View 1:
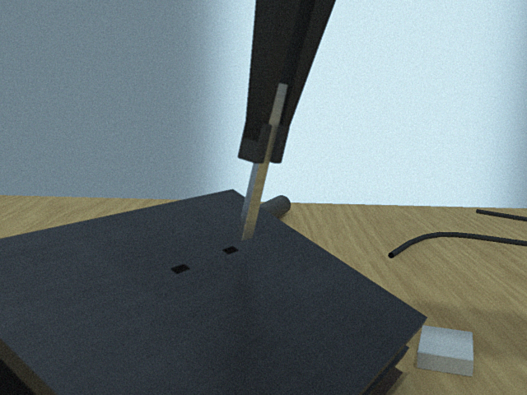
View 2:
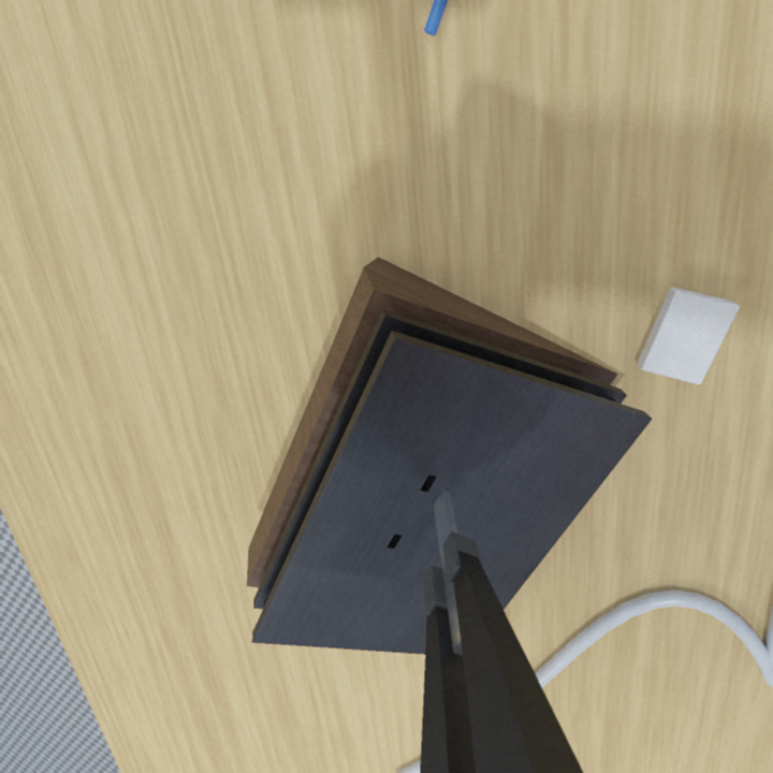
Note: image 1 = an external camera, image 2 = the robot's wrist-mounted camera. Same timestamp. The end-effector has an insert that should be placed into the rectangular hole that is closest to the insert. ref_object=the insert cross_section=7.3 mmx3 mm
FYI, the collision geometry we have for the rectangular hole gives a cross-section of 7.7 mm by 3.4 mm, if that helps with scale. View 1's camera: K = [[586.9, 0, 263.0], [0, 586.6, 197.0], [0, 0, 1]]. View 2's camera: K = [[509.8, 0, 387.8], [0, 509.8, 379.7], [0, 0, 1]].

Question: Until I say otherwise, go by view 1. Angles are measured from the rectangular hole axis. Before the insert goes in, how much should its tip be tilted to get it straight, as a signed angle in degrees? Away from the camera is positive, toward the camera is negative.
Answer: +10°
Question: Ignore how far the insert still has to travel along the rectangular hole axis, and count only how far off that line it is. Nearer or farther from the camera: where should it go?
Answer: farther
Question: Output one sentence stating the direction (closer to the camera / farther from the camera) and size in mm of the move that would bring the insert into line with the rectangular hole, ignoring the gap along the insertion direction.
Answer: Move it 1.1 mm farther from the camera.
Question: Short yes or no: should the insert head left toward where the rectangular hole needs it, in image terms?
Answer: Yes
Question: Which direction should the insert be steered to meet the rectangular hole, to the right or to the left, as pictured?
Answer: It should be steered to the left.
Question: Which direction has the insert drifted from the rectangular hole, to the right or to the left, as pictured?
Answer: It has drifted to the right.
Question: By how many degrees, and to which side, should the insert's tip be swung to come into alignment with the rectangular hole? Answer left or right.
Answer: 10 degrees, left
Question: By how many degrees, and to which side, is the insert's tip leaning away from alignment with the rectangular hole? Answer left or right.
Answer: 10 degrees, right
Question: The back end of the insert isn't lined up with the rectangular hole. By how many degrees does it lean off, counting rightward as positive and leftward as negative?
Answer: -10°
